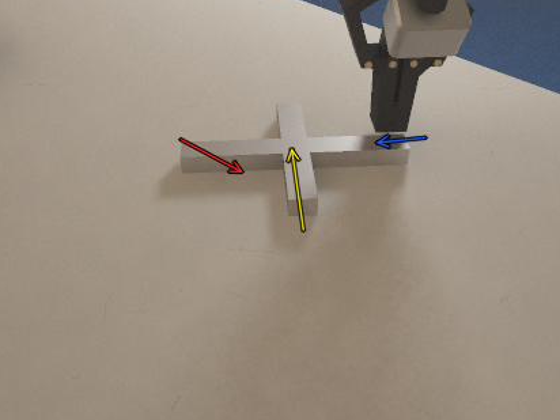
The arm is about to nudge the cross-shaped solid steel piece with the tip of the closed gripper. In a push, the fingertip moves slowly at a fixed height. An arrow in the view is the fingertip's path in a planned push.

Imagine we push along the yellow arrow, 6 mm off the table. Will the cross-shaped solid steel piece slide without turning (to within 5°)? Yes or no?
Yes

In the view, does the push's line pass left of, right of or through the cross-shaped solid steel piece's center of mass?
Through it

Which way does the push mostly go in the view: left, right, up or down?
up

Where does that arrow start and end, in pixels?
From (303, 230) to (291, 149)
